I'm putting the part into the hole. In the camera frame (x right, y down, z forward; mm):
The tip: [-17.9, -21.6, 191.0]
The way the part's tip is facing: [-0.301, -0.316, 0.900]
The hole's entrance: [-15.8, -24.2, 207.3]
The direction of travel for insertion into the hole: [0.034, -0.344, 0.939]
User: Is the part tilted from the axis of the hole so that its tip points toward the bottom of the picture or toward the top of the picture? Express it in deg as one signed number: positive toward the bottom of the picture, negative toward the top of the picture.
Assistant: +1
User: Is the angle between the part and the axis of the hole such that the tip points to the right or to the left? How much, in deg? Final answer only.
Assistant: Left, 19°
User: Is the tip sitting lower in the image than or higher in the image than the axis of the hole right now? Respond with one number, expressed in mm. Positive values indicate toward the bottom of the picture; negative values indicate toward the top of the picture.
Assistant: -3.1
